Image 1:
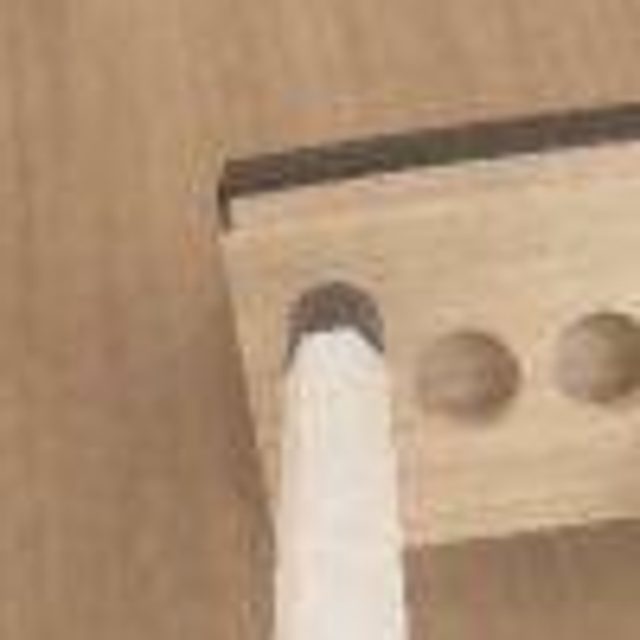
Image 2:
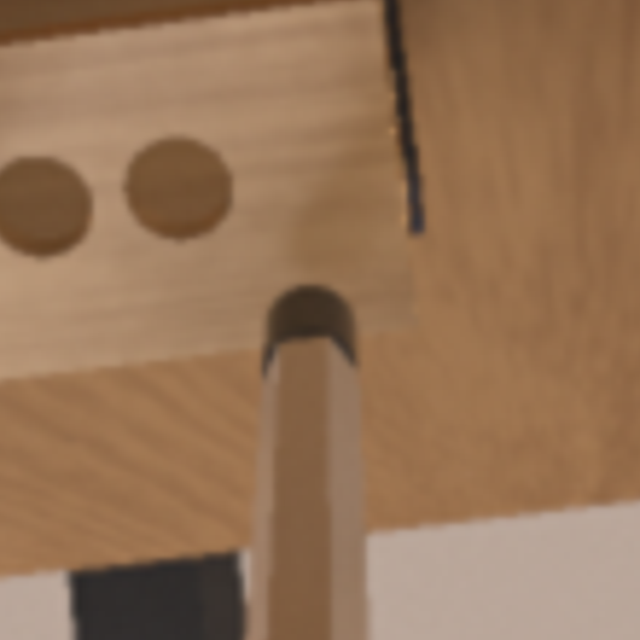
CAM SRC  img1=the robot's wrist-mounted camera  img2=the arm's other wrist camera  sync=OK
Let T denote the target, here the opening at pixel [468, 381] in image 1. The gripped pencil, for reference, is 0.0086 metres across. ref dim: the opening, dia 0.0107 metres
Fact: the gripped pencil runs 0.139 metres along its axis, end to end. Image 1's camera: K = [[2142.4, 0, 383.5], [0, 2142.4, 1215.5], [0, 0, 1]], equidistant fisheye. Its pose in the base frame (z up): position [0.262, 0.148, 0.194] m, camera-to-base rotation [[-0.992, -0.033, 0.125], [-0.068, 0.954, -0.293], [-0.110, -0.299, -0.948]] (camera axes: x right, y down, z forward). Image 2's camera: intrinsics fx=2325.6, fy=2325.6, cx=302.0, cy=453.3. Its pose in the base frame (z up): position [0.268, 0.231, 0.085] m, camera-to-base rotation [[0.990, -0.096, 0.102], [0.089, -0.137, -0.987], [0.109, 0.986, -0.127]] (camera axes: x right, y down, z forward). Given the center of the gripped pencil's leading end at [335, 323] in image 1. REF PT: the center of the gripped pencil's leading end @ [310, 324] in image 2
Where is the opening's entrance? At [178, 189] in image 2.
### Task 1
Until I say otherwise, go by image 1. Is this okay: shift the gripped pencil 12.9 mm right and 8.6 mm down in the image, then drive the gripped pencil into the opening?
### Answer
No. Swing the gripped pencil's tail end 5° up in the image, pivoting on its leading end. Then make that move, and push it straight in.
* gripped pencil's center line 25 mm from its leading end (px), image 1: [336, 416]
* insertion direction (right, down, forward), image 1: [-0.03, -0.59, 0.81]
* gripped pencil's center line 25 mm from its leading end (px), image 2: [309, 427]
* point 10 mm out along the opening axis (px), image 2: [172, 230]
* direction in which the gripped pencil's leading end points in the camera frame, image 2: [0.01, -0.39, 0.92]
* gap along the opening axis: 11.7 mm
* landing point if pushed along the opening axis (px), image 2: [311, 273]
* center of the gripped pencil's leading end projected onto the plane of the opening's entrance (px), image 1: [334, 297]

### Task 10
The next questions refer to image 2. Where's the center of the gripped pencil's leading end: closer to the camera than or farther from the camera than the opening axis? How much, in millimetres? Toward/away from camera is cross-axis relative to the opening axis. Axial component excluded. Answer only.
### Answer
7.7 mm farther

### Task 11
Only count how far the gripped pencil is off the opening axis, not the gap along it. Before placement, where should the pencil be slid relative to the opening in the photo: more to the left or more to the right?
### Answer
It should be slid more to the left.
